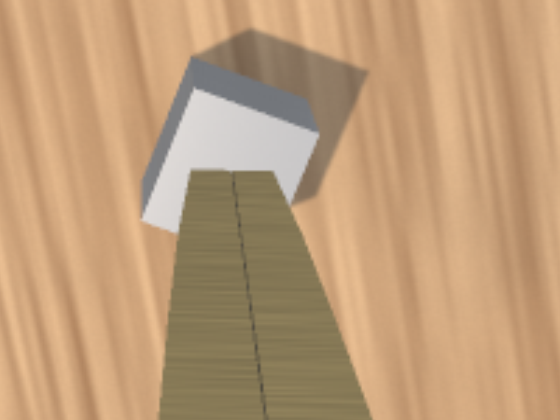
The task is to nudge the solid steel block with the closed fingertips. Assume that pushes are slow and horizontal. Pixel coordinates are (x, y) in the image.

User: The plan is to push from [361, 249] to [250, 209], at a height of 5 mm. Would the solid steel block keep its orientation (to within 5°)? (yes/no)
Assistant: no
